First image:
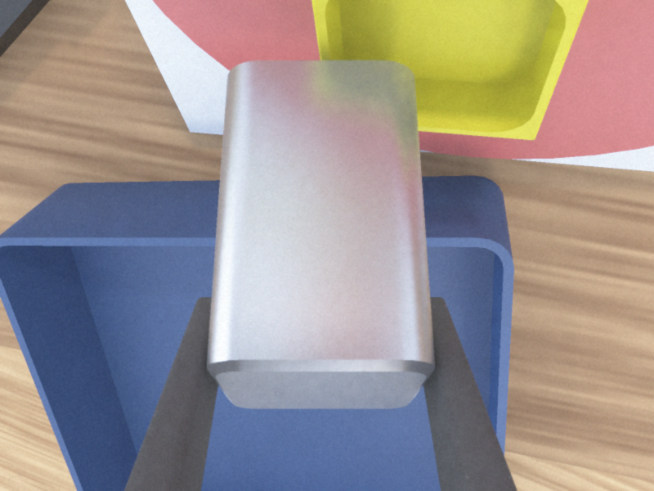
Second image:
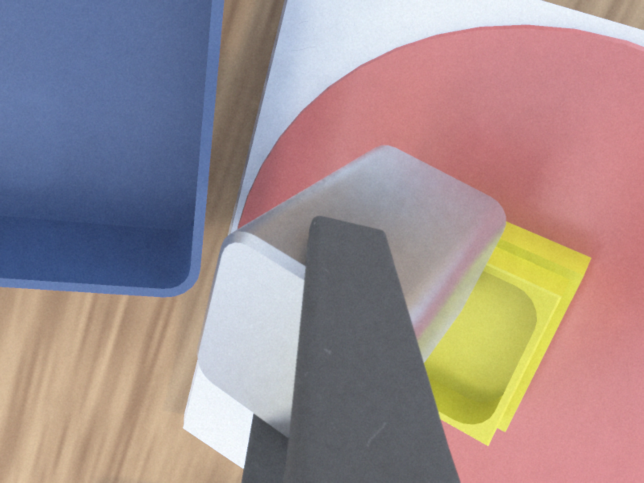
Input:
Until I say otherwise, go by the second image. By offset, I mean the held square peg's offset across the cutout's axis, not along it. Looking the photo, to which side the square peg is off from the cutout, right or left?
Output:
Left
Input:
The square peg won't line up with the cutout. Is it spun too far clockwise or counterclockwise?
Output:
It's spun 5.1° too far clockwise.
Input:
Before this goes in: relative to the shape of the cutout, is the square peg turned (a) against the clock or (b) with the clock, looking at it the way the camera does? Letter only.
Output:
b
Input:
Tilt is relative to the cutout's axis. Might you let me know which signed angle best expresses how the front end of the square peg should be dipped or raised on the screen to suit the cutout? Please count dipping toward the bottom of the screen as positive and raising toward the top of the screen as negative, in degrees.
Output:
+8.5°
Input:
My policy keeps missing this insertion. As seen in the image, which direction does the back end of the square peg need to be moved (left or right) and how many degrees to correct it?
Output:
Right, 2.4 degrees
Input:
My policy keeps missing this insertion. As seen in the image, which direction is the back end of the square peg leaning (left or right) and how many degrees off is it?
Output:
Left, 2.4 degrees
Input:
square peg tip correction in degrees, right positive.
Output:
-2.4
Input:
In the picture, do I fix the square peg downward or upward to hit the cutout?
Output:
Fix it downward in the picture.
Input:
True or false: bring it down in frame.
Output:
True
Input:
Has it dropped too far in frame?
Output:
No
